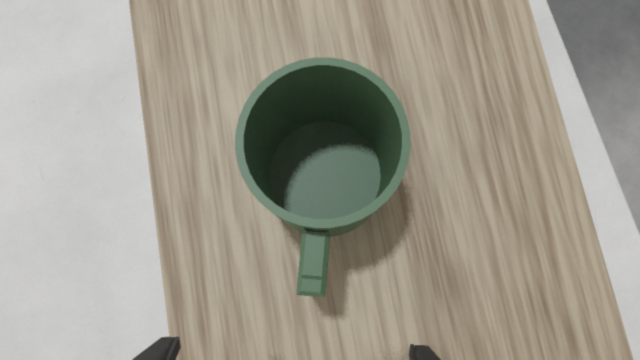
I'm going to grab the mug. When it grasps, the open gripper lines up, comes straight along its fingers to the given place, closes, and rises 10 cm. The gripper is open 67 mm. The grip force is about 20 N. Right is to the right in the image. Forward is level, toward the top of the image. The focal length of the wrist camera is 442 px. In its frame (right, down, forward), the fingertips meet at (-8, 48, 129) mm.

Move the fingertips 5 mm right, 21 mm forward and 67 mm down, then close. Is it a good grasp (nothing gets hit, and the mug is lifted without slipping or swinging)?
Yes

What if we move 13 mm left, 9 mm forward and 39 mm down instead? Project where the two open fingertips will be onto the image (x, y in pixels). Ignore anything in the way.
(182, 297) and (356, 302)

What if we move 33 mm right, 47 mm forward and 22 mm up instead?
(286, 169) and (546, 175)
